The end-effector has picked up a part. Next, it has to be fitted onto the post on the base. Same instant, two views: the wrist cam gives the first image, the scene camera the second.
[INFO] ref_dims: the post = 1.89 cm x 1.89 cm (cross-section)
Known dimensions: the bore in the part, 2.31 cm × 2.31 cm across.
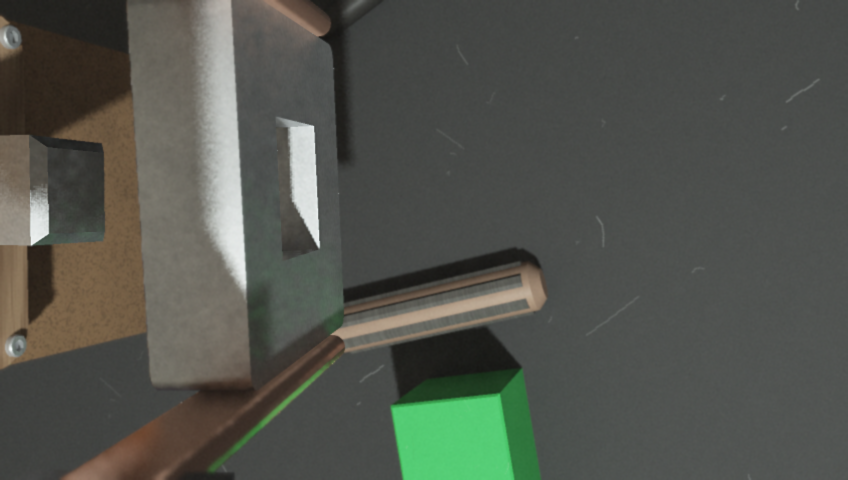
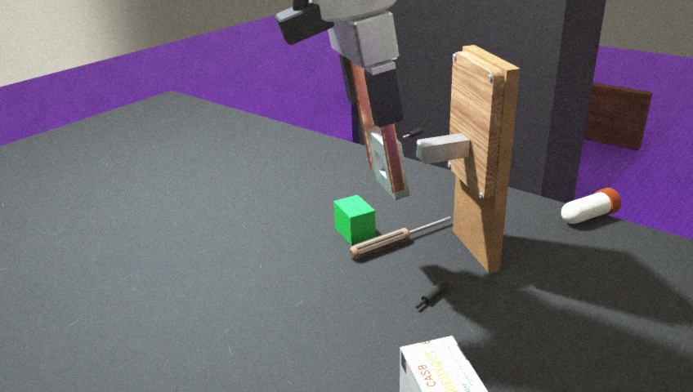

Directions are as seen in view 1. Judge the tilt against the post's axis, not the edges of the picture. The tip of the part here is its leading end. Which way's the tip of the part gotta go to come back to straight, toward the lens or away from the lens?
Away

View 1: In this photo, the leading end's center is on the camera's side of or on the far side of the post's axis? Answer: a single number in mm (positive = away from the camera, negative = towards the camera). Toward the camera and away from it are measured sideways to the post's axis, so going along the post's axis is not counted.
4

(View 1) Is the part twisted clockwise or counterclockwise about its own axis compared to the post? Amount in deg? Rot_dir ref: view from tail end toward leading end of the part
counterclockwise, 2°

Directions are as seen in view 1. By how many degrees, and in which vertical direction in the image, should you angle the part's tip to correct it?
2° up

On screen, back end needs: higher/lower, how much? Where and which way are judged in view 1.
Lower, 2°

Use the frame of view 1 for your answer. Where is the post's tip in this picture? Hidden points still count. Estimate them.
[77, 191]

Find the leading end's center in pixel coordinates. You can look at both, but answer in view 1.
[215, 191]

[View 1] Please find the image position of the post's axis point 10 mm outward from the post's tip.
[124, 191]

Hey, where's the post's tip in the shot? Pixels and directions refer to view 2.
[419, 152]

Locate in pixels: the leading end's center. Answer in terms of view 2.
[394, 159]

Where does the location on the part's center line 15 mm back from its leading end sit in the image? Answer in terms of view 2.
[380, 164]

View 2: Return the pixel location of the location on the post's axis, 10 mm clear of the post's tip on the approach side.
[409, 153]

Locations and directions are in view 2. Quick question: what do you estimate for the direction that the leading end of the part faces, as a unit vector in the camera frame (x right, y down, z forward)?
[0.93, -0.31, 0.17]

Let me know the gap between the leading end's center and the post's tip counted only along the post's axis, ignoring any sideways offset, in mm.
26 mm

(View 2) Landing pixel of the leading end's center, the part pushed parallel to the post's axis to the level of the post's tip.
[419, 155]

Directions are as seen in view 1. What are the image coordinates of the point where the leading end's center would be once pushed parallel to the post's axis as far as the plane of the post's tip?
[91, 191]
